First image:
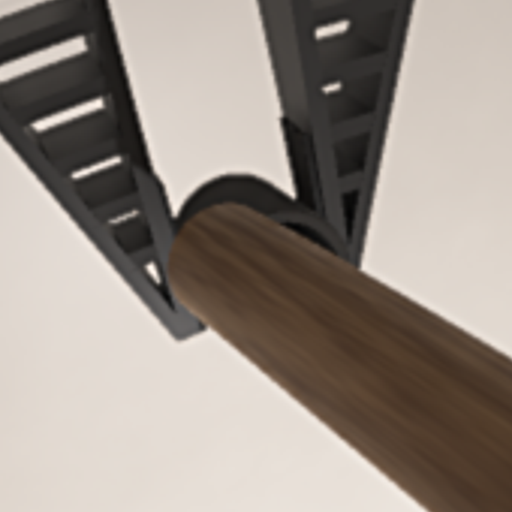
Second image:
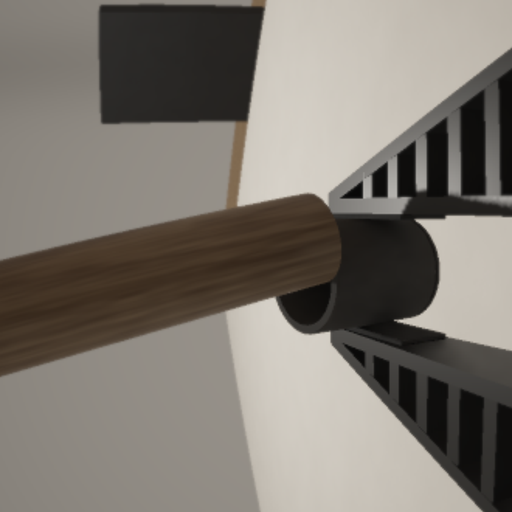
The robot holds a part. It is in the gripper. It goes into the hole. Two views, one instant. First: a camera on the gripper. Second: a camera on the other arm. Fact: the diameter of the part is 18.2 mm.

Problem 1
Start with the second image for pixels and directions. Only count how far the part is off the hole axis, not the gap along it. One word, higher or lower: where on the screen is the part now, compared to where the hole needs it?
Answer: higher
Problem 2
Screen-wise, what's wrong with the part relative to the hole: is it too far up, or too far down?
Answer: It's too far up on the screen.
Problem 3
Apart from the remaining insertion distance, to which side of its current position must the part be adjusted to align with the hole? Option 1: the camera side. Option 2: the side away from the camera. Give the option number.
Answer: 2
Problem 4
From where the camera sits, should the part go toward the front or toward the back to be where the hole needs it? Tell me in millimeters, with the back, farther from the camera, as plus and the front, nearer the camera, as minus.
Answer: +9.0 mm
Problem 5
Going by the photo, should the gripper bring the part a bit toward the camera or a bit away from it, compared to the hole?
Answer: A bit away from the camera, 9.0 mm.
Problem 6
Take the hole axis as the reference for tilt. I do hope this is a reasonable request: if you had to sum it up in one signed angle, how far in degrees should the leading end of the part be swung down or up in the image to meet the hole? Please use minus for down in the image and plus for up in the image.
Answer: -9°
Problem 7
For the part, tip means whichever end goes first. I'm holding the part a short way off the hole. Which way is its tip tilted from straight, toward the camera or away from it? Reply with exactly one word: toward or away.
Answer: toward
